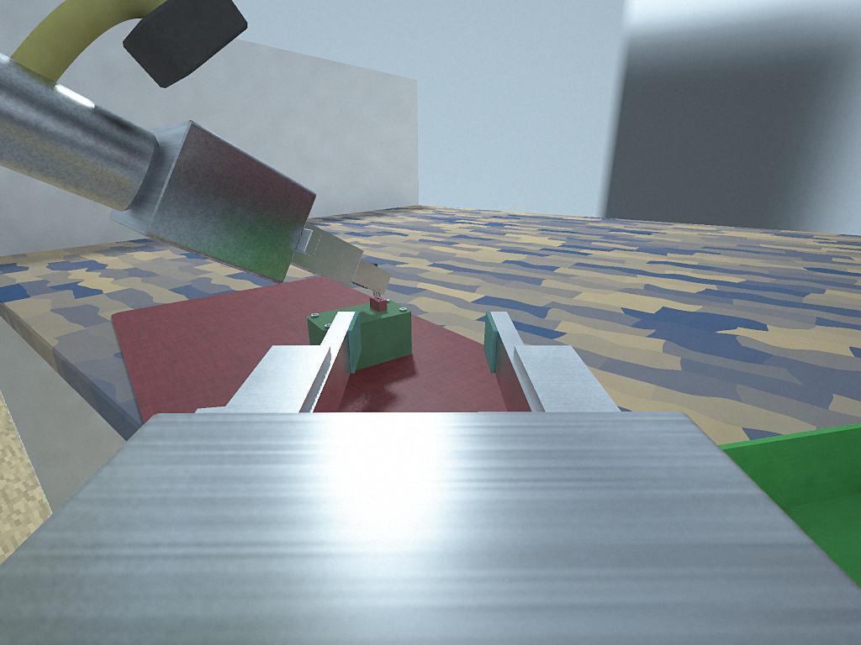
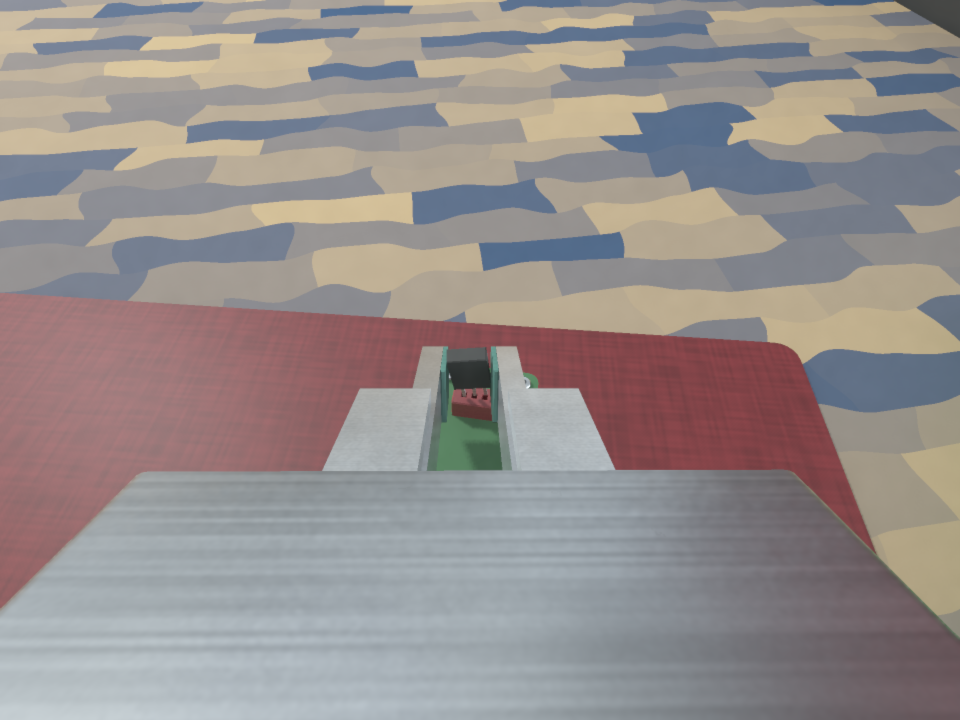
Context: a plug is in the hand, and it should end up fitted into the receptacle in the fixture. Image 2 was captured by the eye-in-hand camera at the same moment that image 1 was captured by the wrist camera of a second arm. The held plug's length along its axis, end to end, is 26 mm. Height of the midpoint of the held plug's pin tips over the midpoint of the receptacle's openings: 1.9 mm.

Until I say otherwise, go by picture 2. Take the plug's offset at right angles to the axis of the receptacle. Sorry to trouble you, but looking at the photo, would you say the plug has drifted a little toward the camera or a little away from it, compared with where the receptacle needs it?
toward

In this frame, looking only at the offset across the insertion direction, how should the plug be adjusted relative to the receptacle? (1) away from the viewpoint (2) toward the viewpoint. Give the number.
1

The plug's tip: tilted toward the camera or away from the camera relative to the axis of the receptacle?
away

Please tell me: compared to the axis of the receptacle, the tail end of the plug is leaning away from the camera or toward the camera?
toward

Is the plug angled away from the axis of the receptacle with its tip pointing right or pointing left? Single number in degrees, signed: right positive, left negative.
6

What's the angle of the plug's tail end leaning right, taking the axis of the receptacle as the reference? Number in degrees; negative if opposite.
-6

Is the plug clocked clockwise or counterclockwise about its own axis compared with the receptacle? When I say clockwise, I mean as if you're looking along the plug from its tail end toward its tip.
counterclockwise

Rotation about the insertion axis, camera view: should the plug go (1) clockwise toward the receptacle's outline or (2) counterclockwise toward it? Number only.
1

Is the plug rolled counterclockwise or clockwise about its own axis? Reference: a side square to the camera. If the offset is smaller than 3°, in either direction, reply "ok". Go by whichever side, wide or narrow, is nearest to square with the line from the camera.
clockwise
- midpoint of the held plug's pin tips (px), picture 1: [377, 296]
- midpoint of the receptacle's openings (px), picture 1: [378, 298]
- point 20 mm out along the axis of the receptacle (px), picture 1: [376, 272]
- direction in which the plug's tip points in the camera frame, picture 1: [0.17, 0.92, 0.36]
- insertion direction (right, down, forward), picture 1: [0.01, 0.93, 0.36]
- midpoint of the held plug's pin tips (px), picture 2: [475, 394]
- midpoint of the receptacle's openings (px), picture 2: [474, 395]
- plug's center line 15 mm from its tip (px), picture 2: [470, 372]
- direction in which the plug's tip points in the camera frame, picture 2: [0.09, 0.50, 0.86]
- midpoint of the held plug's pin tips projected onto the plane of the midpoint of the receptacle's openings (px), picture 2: [475, 397]
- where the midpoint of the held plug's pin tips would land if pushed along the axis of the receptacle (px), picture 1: [377, 298]
